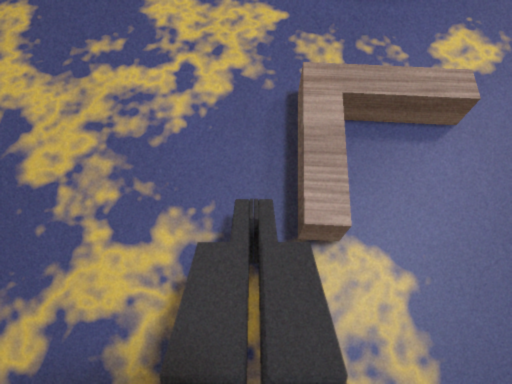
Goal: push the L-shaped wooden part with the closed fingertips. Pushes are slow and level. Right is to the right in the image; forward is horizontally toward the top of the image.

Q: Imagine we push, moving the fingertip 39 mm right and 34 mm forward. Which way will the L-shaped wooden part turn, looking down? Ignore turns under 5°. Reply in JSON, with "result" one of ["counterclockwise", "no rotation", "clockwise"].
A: {"result": "counterclockwise"}

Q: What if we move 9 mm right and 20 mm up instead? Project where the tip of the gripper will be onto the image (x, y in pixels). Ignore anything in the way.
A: (276, 203)

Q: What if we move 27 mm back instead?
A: (253, 277)
